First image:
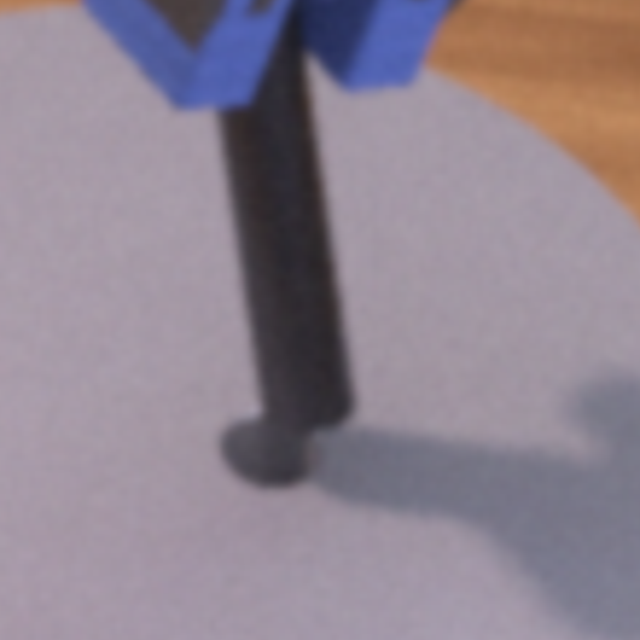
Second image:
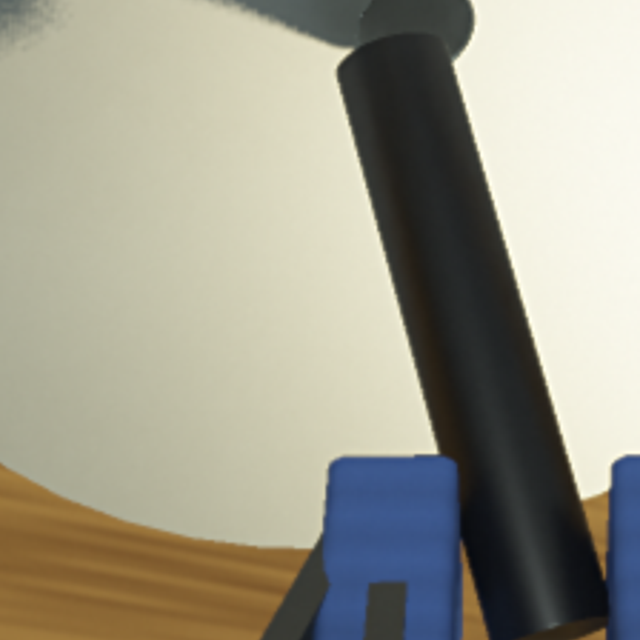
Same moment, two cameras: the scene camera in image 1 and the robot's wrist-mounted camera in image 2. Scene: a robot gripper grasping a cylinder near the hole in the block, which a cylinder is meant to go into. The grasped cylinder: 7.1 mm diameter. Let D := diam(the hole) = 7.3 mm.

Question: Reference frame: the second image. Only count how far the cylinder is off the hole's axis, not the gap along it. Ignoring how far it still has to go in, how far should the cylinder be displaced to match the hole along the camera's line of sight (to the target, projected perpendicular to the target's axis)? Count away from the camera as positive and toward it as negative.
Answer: +1 mm

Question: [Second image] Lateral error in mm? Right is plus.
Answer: -2 mm

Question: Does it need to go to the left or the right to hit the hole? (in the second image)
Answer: right

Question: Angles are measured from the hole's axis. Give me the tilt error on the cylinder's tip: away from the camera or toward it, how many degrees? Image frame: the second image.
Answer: Toward the camera, 26°

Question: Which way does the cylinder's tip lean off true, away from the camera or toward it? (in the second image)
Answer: Toward
